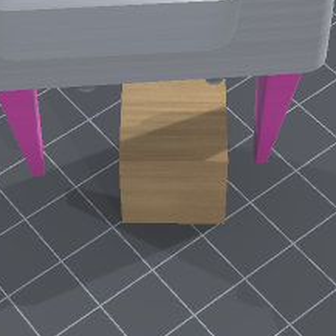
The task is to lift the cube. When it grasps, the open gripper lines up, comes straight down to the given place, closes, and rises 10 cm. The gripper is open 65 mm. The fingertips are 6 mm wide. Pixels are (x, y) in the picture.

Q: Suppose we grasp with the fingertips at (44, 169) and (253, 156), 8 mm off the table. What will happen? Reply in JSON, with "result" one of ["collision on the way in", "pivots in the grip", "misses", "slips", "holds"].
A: {"result": "holds"}
